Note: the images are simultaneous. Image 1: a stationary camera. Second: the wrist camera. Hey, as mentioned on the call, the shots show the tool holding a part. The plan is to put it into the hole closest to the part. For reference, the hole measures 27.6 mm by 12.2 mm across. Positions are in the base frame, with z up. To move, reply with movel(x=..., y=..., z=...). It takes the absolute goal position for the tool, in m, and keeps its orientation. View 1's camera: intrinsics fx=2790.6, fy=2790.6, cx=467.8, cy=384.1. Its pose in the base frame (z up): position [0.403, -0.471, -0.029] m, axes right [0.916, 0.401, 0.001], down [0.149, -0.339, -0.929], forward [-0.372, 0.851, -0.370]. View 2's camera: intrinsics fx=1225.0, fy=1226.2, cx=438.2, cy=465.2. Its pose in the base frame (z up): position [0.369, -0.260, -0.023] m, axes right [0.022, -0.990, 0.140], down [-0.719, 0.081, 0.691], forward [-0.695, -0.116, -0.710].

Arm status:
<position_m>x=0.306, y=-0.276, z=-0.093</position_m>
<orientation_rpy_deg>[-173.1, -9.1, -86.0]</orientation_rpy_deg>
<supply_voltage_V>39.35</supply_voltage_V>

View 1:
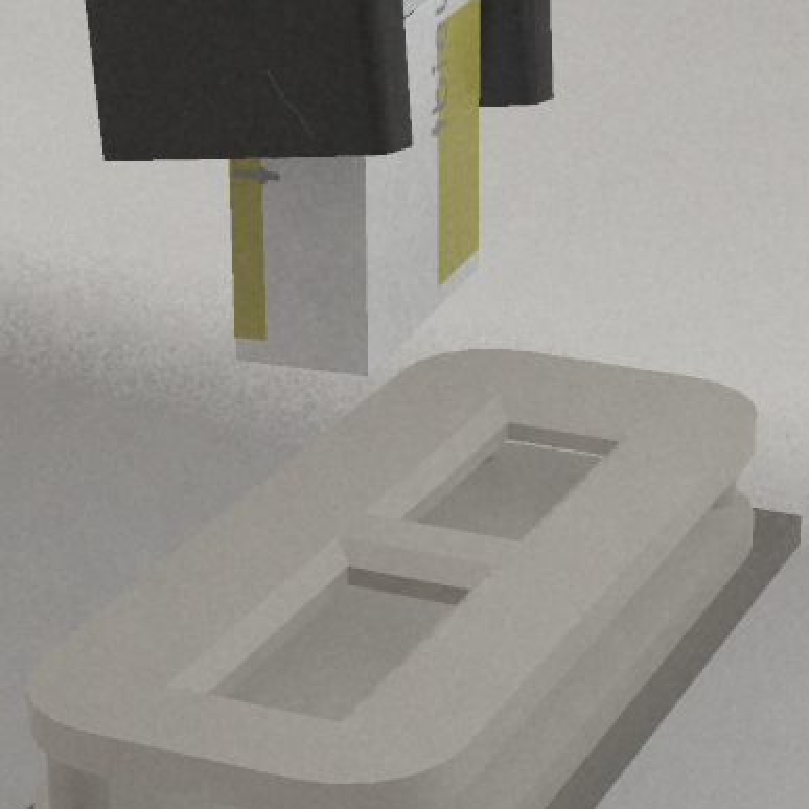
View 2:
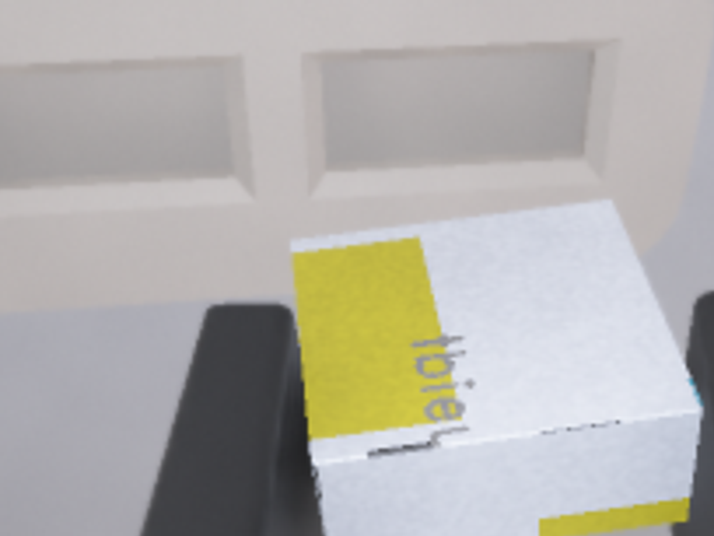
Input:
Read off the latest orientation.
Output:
[-173.1, -9.1, -86.0]
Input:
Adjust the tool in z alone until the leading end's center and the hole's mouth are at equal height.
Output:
movel(x=0.306, y=-0.276, z=-0.120)
